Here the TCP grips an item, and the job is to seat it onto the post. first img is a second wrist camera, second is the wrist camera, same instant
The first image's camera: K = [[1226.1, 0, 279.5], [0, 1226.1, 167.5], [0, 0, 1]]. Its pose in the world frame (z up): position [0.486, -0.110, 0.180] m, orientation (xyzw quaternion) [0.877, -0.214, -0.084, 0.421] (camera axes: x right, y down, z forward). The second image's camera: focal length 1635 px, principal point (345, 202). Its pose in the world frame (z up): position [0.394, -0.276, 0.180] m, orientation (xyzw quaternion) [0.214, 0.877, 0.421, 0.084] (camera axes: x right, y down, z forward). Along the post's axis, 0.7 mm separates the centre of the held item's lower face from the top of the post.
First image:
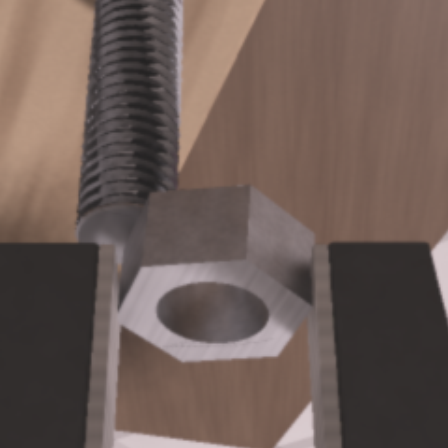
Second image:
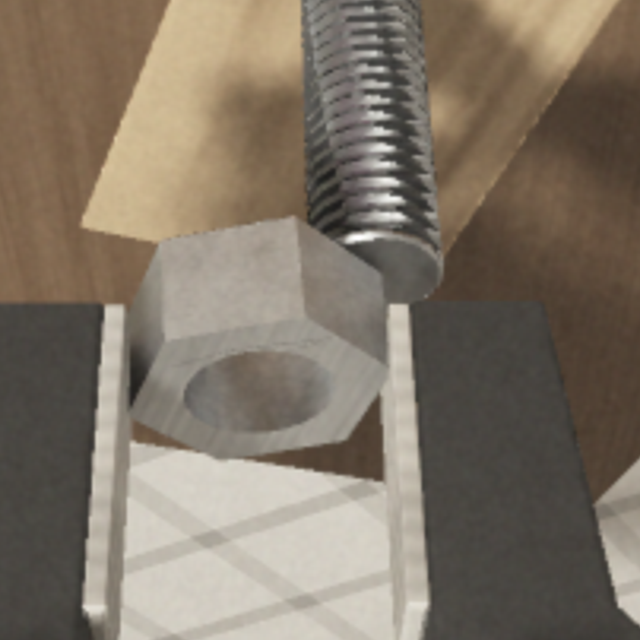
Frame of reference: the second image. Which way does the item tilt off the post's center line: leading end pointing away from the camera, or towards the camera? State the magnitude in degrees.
0°

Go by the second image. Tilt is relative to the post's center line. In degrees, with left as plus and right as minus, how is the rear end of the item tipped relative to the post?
-4°

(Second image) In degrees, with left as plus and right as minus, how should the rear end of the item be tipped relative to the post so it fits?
+4°

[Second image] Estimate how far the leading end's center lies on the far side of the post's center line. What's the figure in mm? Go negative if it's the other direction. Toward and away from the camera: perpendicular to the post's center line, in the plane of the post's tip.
0.4
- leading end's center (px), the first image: (218, 238)
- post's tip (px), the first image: (126, 237)
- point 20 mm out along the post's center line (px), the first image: (115, 427)
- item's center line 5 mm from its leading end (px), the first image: (215, 281)
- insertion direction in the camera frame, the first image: [-0.03, -0.78, 0.63]
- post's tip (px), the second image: (376, 277)
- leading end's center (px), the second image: (252, 291)
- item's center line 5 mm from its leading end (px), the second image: (256, 350)
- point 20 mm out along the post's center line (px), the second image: (390, 530)
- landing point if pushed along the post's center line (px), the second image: (252, 284)
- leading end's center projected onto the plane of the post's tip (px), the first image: (218, 232)
